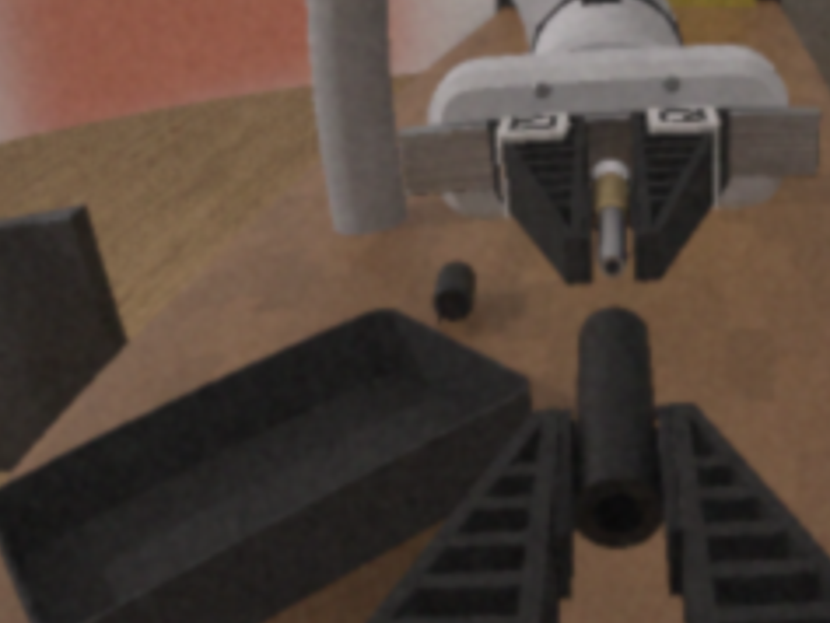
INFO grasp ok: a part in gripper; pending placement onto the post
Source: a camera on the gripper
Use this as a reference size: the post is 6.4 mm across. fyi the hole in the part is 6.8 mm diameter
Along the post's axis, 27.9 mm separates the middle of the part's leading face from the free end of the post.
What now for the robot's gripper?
It's lined up and straight, so push it straight on.
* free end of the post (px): [612, 267]
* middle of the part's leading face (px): [613, 337]
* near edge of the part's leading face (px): [613, 305]
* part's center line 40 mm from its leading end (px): [617, 480]
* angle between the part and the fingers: 2°
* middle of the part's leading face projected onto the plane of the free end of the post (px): [612, 267]
